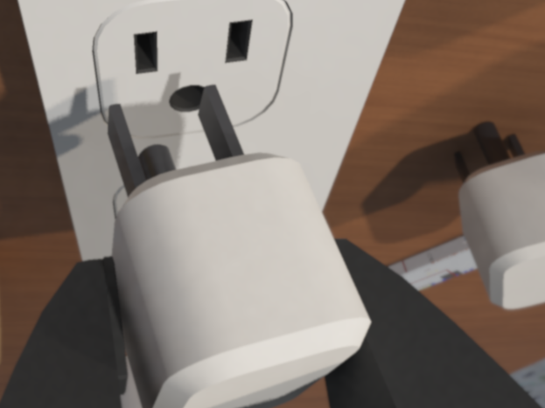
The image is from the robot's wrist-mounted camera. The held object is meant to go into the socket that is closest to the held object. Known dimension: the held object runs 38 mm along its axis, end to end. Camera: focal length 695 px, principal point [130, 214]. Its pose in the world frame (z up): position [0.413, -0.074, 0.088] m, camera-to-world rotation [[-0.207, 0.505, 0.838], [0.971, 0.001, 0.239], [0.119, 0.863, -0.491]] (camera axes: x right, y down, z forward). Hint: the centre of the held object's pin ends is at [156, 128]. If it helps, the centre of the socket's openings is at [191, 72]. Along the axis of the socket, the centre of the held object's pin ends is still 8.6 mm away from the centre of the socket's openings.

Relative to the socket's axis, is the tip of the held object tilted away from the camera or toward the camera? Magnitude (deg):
Toward, 5.5°

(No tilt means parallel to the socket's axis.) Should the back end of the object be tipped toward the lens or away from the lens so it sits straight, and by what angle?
Toward the lens, 5.5°

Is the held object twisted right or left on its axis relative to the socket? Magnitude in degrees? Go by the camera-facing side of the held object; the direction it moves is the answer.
Right, 5.3°

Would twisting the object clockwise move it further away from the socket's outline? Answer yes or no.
Yes

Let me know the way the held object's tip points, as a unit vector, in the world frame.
[-0.04, -0.17, -0.99]

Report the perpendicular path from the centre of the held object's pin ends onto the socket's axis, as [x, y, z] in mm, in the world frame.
[-2.1, 5.9, 0.0]

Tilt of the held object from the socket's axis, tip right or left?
Left

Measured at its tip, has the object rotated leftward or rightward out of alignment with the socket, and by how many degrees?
Leftward, 8.2°

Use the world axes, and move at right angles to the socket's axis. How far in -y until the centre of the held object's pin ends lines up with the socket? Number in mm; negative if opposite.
-5.9

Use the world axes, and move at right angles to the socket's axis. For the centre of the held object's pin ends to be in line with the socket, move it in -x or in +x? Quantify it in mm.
-x, 2.1 mm
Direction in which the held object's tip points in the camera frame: [-0.27, -0.87, 0.41]
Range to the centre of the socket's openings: 10.2 cm
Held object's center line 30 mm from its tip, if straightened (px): [191, 335]
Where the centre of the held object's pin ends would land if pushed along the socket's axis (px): [147, 80]
